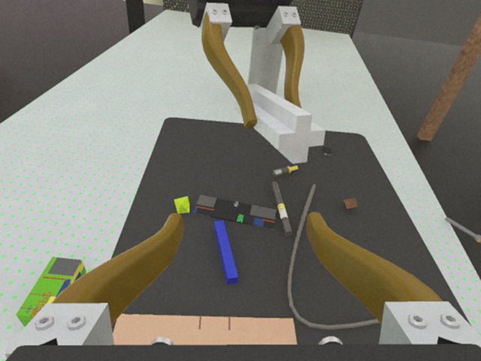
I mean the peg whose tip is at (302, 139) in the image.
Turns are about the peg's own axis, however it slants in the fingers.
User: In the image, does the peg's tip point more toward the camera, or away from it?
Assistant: toward
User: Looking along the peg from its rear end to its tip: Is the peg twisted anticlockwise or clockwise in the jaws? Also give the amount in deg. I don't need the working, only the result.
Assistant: clockwise, 1°
